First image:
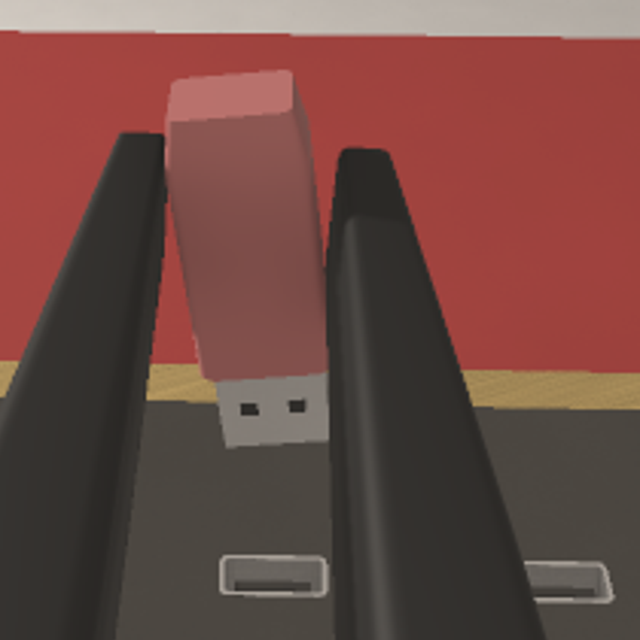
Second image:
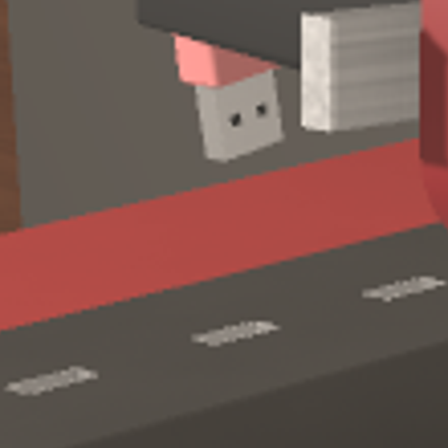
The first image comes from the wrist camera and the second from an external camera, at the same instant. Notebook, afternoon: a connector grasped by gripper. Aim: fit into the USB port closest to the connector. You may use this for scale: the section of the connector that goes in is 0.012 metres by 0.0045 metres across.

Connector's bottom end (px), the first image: x=279, y=430
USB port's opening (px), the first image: x=273, y=575
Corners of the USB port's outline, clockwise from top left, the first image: x=224, y=558, x=322, y=560, x=323, y=593, x=223, y=590
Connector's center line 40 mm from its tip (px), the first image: x=236, y=134
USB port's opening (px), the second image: x=235, y=332
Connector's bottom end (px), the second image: x=245, y=149
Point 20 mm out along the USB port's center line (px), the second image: x=229, y=206
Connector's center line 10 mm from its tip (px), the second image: x=235, y=86
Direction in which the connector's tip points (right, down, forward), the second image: [0.15, 0.95, 0.28]
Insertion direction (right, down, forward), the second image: [0.05, 0.97, 0.22]
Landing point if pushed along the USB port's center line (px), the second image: x=254, y=336
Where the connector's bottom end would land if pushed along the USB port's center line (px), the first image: x=275, y=603
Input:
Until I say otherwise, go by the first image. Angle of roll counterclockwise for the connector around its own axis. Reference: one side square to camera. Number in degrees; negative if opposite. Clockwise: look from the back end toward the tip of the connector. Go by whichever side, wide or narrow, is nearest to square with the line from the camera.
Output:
-7
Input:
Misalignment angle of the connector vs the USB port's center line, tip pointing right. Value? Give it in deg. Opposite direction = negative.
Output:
7
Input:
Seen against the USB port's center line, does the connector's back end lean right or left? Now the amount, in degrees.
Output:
Left, 7°
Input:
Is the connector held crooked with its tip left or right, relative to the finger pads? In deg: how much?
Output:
Right, 11°
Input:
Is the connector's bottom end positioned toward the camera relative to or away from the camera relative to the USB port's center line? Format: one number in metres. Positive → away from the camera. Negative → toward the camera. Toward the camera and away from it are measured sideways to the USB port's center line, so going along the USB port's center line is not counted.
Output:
-0.0041
